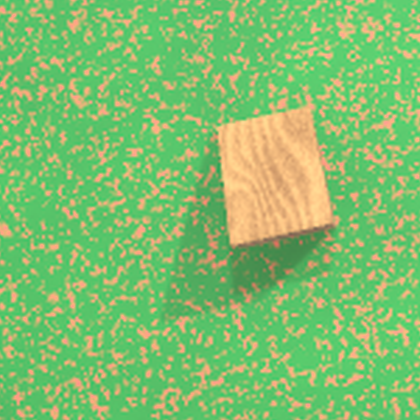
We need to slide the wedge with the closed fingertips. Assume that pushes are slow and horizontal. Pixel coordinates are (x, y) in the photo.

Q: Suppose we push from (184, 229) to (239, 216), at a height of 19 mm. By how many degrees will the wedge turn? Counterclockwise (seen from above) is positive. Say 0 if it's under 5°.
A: 10

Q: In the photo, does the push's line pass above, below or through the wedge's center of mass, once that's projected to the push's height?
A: Below it

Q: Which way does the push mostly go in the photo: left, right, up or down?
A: right
